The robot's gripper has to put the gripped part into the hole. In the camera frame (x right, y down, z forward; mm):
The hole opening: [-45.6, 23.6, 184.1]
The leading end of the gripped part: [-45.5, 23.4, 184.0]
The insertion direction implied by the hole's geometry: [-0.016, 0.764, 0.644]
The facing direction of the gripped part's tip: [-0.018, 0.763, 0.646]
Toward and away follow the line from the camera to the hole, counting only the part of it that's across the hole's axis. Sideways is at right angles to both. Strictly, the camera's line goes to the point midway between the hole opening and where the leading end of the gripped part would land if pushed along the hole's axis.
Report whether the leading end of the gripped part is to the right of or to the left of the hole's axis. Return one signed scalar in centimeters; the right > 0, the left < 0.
0.02
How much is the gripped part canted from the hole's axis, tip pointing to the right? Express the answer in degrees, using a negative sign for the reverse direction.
0
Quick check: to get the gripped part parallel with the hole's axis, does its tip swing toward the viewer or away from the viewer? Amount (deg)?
0°
